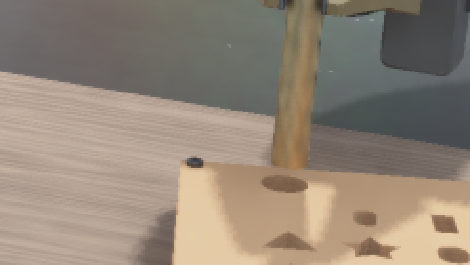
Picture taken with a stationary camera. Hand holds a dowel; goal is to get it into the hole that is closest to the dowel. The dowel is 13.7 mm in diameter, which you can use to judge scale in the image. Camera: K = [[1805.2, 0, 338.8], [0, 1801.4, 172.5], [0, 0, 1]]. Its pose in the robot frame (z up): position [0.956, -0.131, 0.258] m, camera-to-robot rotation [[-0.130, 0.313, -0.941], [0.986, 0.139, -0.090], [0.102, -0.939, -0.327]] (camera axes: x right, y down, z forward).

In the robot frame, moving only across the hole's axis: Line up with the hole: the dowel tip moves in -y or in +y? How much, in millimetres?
-y, 1 mm

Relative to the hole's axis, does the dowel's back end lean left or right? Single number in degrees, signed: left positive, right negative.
0

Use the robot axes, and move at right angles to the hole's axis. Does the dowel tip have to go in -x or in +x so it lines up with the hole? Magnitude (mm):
+x, 2 mm

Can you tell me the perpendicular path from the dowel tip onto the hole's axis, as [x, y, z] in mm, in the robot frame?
[1.7, -0.8, 0.0]

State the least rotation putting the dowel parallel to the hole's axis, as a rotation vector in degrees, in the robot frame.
[0, 0, 0]

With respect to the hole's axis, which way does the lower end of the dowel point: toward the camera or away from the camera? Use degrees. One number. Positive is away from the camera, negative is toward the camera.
0
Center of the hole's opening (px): [284, 183]
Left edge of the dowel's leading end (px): [270, 161]
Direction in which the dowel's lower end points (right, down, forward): [-0.11, 0.94, 0.33]
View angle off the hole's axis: 70 degrees
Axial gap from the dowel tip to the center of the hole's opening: 8 mm
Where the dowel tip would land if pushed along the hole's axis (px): [287, 182]
